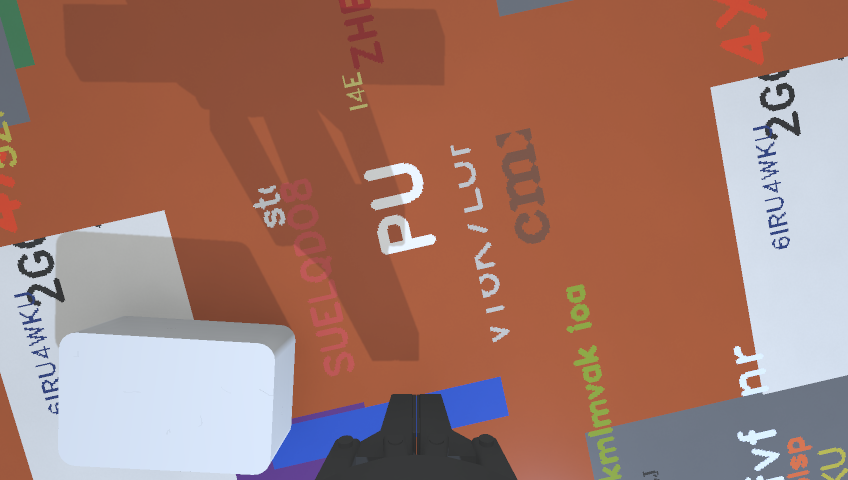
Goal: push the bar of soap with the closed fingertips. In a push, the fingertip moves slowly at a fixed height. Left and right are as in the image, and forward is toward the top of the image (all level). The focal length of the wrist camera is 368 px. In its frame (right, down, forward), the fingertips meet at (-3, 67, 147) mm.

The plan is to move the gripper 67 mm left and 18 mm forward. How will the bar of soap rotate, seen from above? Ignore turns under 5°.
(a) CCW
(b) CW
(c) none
a

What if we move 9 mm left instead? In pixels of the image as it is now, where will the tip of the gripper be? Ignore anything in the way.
(393, 409)

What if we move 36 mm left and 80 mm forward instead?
(322, 208)

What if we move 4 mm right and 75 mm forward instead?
(426, 219)
